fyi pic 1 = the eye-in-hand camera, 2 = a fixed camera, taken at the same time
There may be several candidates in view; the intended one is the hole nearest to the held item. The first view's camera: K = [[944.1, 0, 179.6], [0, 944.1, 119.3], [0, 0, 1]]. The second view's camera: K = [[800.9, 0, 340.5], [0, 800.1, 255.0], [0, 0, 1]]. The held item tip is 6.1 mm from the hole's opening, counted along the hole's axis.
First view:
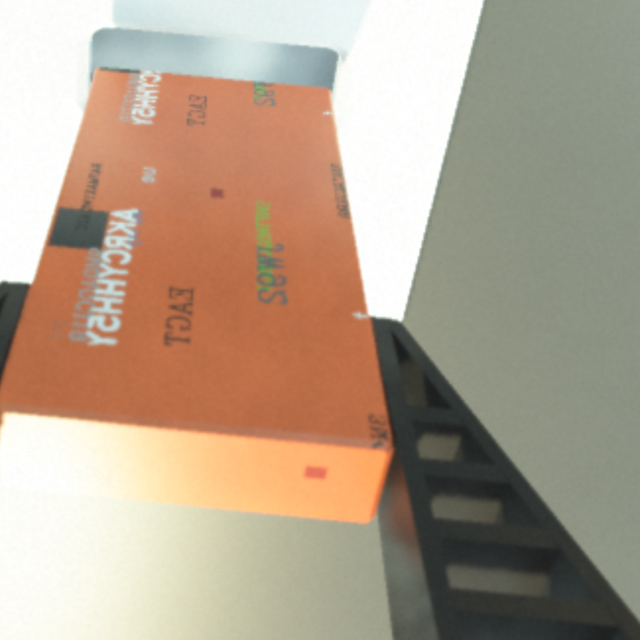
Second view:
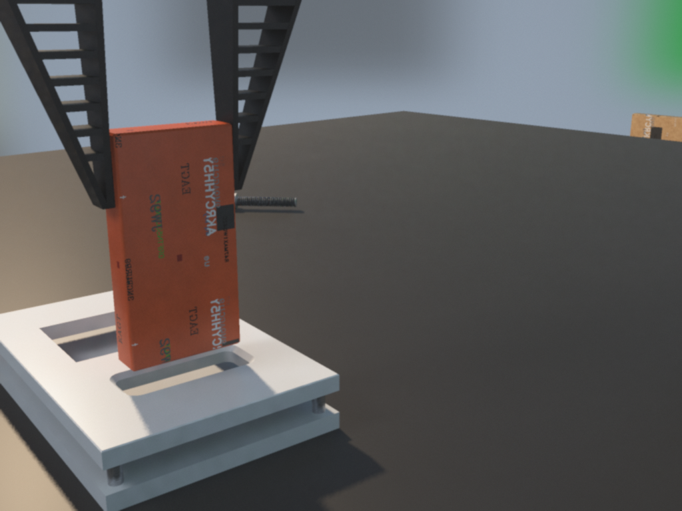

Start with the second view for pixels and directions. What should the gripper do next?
It's lined up and straight, so push it straight in.
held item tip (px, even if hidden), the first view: [210, 107]
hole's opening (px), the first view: [212, 84]
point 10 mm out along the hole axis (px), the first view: [210, 109]
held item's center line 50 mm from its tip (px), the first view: [199, 277]
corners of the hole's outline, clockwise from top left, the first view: [88, 29], [345, 53], [330, 136], [85, 112]
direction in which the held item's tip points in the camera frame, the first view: [0.06, -0.50, 0.87]
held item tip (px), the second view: [181, 351]
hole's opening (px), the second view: [184, 368]
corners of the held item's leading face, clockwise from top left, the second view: [120, 360], [223, 333], [238, 343], [133, 371]
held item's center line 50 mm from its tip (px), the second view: [173, 221]
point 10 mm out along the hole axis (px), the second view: [182, 343]
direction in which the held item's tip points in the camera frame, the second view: [0.00, 0.96, 0.29]
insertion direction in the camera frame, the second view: [0.00, 0.96, 0.29]
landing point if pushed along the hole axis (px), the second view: [182, 366]
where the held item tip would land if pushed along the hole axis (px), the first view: [211, 91]
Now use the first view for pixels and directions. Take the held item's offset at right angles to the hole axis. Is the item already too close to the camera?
No
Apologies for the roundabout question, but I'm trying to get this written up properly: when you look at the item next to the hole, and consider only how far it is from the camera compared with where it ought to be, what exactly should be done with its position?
Move it closer to the camera
